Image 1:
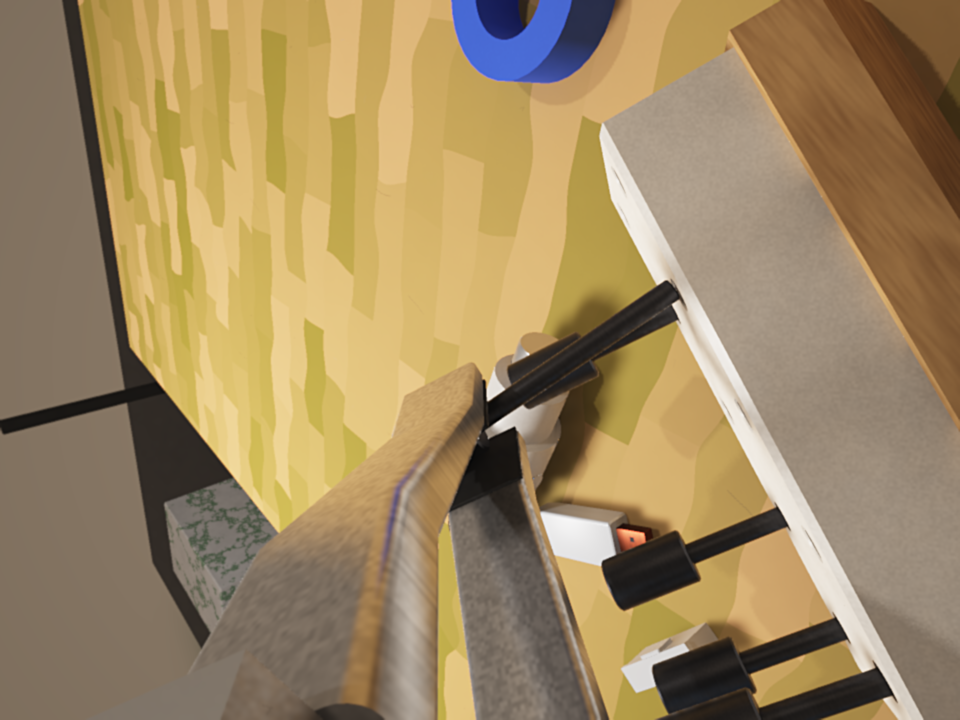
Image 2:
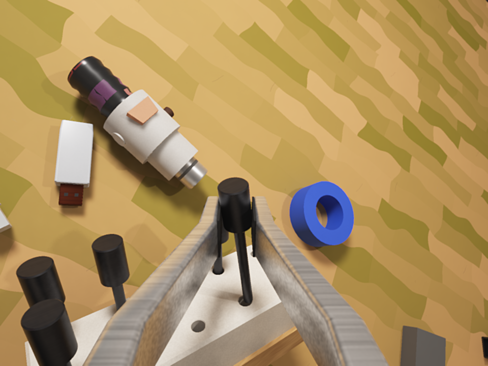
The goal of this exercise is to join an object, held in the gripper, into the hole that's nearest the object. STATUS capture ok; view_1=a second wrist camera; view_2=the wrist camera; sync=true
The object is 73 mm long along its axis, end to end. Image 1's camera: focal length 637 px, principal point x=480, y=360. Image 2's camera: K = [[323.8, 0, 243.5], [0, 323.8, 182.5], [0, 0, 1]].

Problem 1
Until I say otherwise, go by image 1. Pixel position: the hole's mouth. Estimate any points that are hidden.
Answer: x=679, y=295
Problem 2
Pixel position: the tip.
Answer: x=673, y=288
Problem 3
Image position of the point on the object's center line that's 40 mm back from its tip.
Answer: x=517, y=394
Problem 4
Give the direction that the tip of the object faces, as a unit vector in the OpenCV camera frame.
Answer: [0.81, -0.56, -0.17]
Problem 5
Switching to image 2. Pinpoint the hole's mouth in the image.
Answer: x=245, y=300
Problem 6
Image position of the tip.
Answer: x=248, y=299
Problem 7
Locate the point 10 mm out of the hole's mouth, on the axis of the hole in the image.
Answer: x=245, y=286
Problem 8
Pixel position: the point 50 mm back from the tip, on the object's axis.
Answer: x=238, y=227
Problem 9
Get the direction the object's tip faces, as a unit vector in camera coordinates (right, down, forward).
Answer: [0.09, 0.84, 0.54]
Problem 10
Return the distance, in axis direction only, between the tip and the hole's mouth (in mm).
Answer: 0.5 mm
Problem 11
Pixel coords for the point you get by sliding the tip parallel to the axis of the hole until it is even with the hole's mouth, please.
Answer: x=248, y=300
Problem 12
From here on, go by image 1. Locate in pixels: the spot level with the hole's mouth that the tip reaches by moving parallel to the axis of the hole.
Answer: x=675, y=287
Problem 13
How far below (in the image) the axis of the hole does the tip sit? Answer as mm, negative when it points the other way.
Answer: -1.7
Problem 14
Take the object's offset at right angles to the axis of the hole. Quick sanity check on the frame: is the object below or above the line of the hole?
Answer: Above
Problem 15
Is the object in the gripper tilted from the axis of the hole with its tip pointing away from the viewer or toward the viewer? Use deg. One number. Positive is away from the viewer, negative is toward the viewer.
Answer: +2
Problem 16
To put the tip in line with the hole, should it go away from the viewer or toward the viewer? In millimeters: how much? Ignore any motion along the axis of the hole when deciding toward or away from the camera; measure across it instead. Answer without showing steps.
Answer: away, 0.4 mm
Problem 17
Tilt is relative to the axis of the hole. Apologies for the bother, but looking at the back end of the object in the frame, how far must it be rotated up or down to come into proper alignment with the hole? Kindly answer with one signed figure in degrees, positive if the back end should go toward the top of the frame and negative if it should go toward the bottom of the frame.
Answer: +8°
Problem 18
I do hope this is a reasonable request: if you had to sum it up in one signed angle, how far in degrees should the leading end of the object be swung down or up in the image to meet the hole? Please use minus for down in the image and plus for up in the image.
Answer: -8°
